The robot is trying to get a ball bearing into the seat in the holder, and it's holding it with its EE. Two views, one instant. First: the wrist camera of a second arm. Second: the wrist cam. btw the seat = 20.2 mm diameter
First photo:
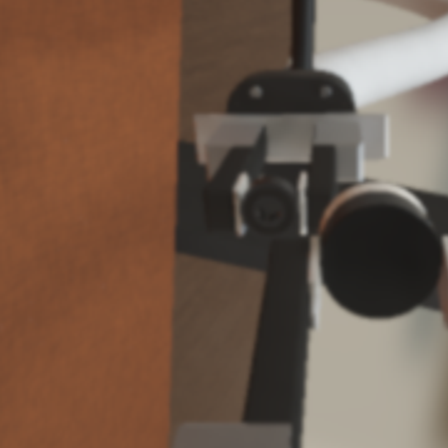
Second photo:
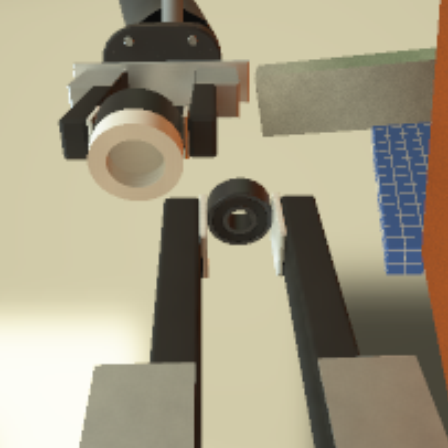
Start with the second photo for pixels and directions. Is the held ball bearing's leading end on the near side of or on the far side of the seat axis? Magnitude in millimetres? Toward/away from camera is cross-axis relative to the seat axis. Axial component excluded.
near side, 3.0 mm

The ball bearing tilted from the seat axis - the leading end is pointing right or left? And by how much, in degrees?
right, 1 degree

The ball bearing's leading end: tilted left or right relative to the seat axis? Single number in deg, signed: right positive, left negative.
1

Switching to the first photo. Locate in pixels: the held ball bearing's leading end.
(268, 211)

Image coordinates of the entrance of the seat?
(374, 236)

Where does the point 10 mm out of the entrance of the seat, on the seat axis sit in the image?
(372, 227)

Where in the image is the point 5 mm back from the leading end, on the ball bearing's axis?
(270, 206)

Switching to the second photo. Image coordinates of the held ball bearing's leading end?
(238, 204)

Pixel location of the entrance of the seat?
(135, 164)

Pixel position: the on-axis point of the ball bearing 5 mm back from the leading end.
(239, 214)

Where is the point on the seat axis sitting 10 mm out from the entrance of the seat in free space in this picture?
(133, 182)

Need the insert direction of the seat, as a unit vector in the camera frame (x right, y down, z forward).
[-0.06, -0.68, 0.73]

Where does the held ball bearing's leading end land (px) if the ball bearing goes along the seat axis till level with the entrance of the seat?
(233, 158)

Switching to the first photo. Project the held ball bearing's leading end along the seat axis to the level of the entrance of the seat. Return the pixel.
(261, 234)
